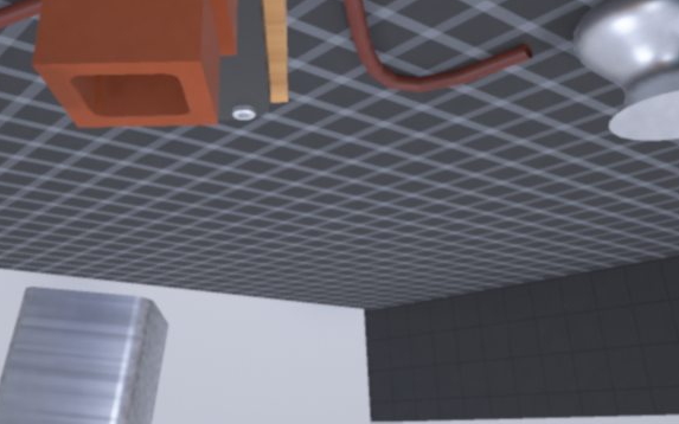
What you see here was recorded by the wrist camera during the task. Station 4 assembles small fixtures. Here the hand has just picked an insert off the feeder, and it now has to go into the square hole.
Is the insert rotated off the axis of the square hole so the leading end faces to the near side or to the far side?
Far side

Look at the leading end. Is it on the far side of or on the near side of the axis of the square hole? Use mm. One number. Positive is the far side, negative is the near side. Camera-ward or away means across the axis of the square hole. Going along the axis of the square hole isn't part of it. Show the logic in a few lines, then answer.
Leading end at [100, 308], square hole at [133, 97]
Gap along the axis ≈ 24.3 mm
Pushed straight in, it lands at [123, 76]
Its miss has a component of 20.4 px to the near side
Scale that way ≈ 3.67 px/mm
Offset = 20.4 / 3.67 = 5.6 mm
So: -5.6

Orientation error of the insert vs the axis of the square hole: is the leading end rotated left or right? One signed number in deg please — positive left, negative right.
-7
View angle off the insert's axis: 78°
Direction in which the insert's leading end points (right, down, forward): [0.09, -0.84, 0.53]
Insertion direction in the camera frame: [-0.01, -0.89, 0.45]
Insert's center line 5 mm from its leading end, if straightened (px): [95, 365]
